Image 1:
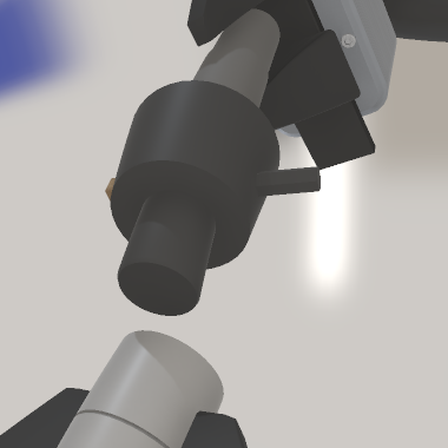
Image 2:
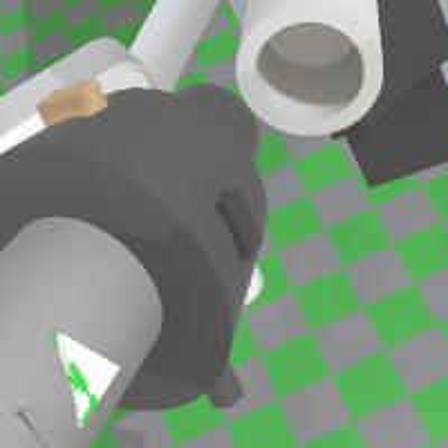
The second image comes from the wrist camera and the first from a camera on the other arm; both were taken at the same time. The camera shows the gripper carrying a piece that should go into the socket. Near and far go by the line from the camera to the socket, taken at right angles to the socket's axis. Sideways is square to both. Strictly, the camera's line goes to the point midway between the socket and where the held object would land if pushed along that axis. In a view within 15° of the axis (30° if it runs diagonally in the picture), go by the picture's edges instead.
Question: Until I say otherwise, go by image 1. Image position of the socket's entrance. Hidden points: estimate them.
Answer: (170,374)
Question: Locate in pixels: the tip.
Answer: (157,290)
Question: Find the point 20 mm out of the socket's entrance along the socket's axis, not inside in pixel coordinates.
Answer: (212,296)
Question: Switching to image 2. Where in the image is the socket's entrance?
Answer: (309,72)
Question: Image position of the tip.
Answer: (212,129)
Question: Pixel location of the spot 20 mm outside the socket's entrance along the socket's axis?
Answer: (306,159)
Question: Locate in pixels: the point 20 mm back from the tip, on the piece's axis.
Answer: (143,214)
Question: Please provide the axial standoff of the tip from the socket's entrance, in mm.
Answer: 4.2
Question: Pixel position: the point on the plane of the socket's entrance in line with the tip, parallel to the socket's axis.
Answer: (215,112)
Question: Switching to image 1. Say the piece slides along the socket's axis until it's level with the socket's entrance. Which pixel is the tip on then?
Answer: (144,308)
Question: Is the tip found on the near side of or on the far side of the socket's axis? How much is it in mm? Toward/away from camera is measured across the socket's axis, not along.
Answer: 10.7 mm to the near side
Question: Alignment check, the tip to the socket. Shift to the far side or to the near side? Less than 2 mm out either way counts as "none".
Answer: Far side
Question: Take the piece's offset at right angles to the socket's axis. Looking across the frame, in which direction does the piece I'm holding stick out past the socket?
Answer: To the left.
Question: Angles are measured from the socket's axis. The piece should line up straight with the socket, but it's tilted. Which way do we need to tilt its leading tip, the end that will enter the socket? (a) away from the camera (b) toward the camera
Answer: b
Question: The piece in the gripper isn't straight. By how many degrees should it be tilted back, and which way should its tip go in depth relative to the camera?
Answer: 5°, tip toward the camera
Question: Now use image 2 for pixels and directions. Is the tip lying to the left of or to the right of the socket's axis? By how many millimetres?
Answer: 11.3 mm left
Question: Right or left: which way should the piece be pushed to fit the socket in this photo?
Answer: It should be pushed to the right.
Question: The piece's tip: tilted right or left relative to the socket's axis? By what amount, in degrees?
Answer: 16° right
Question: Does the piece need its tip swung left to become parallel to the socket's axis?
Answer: Yes
